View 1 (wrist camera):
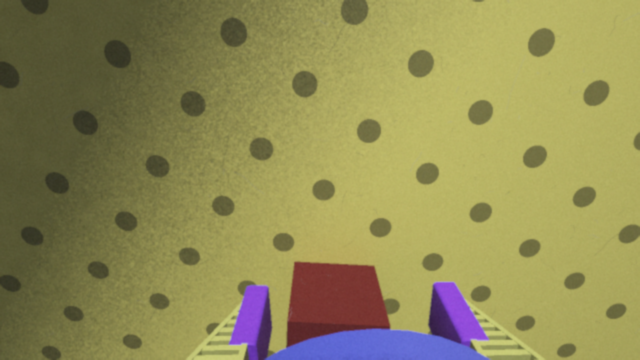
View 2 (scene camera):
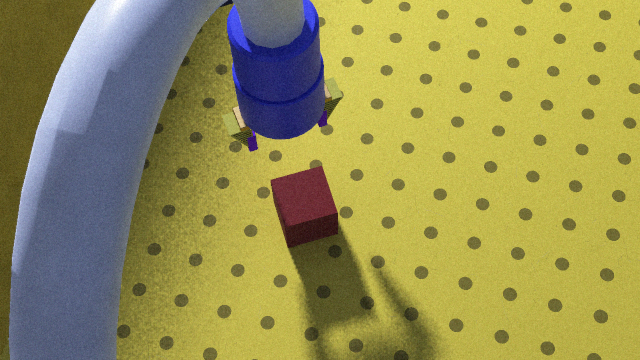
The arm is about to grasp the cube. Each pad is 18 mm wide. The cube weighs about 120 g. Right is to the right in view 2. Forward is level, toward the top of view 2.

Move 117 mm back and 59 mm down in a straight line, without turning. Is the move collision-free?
No.
